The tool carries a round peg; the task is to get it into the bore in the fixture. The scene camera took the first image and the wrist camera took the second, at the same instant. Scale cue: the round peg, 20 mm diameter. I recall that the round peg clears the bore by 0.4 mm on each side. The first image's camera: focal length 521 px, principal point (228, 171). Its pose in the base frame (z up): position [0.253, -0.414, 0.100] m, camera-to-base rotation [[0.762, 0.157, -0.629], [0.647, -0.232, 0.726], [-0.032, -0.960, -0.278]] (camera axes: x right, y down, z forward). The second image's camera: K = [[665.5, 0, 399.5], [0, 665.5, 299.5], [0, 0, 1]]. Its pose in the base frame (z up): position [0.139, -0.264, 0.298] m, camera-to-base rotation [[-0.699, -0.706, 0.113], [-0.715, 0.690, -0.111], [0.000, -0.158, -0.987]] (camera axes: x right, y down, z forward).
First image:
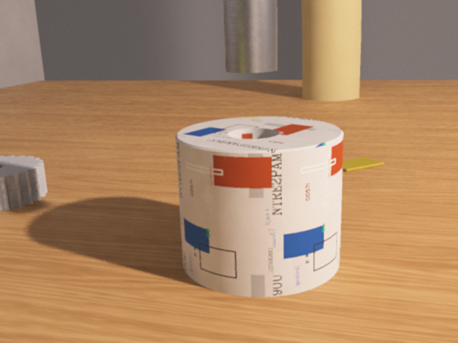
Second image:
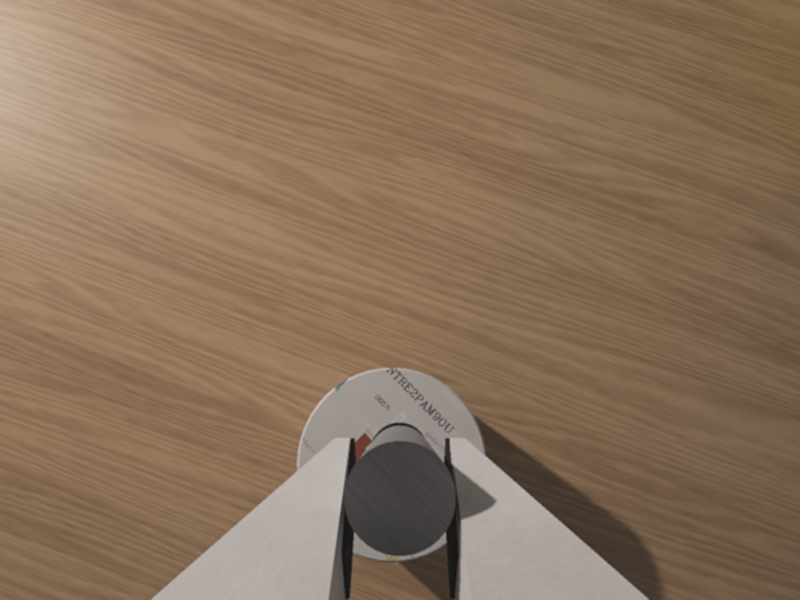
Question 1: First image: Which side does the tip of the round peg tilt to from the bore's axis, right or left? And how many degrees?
0°
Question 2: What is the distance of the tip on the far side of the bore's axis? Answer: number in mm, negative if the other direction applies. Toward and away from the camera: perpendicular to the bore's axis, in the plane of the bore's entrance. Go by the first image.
0.1
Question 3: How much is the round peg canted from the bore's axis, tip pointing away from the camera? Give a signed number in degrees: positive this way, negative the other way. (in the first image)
0
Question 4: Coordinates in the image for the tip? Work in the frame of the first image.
(251, 70)
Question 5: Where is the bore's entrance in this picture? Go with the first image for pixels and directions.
(253, 133)
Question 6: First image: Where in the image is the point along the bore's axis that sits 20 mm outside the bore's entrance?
(252, 82)
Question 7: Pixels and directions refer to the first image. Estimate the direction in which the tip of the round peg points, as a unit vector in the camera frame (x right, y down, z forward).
[0.03, 0.96, 0.28]
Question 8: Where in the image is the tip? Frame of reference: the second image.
(400, 457)
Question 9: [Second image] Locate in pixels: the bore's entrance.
(399, 451)
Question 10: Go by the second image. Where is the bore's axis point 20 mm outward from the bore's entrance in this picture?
(399, 456)
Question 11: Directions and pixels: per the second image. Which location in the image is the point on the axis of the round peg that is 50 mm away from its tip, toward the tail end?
(400, 473)
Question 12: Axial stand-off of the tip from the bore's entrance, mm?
24.8 mm
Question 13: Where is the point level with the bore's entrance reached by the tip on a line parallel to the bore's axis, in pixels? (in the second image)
(400, 452)
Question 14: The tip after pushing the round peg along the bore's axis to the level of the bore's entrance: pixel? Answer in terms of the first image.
(252, 133)
